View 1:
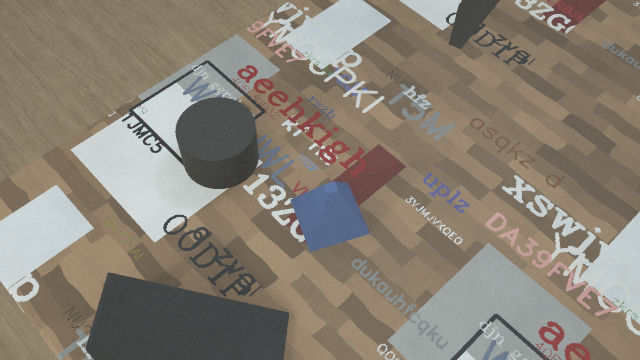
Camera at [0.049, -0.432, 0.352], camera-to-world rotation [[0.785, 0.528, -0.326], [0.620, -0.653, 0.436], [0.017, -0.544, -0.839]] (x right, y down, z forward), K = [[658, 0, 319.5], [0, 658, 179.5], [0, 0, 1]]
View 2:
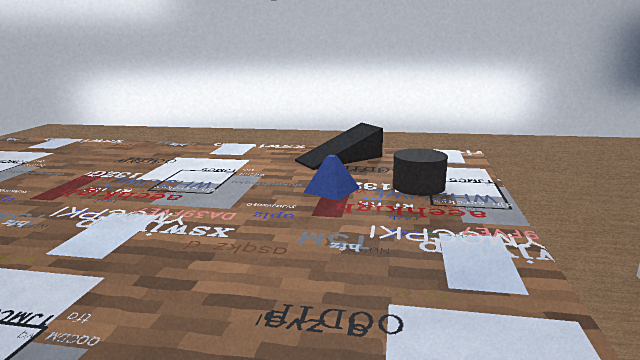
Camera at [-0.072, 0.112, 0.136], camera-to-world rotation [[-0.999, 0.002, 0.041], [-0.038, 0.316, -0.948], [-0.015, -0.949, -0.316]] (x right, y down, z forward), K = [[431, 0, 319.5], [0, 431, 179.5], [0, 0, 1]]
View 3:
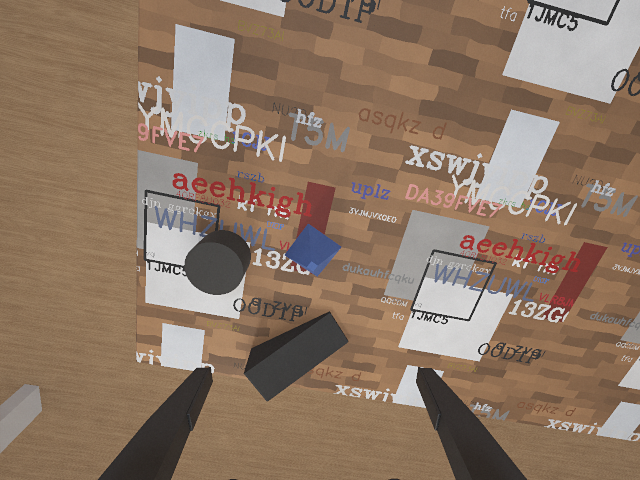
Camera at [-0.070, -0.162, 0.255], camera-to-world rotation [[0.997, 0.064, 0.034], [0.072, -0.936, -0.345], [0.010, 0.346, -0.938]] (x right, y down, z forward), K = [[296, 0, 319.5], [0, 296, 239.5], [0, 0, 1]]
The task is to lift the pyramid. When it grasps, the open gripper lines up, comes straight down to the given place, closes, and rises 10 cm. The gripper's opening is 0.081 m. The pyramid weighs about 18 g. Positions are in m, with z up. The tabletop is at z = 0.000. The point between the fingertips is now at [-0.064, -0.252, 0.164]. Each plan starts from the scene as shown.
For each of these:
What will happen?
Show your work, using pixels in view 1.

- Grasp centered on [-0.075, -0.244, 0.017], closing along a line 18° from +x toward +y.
Open fingertips: [281, 150] and [405, 190]
Their height above the table: 0.017 m
Way in: clear.
Between the pads: nothing. They close 0.005 m to the side of it.
Answer: The fingers miss it, and close on air.

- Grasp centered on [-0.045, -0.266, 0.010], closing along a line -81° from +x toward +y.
Open fingertips: [327, 280] and [390, 176]
Their height above the table: 0.010 m
Way in: clear.
The fingers overlap it by 0.003 m from their tips.
They meet a corner or a slope.
That's too steep for friction to hold.
Answer: It slips out as the fingers close.
